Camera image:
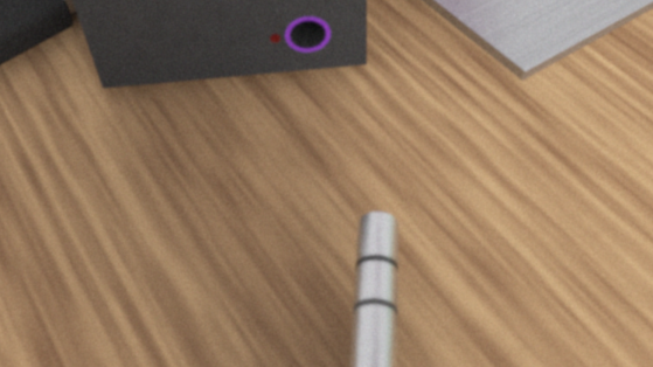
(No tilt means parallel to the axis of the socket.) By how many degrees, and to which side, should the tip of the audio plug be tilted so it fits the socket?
9° to the left

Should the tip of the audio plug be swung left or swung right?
It should be swung left.

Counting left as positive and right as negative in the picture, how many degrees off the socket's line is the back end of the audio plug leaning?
9°

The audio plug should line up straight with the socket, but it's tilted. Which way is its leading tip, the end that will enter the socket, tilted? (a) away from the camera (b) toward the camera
a

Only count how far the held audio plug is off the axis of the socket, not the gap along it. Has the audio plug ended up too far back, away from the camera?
Yes

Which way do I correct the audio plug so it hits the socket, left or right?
left
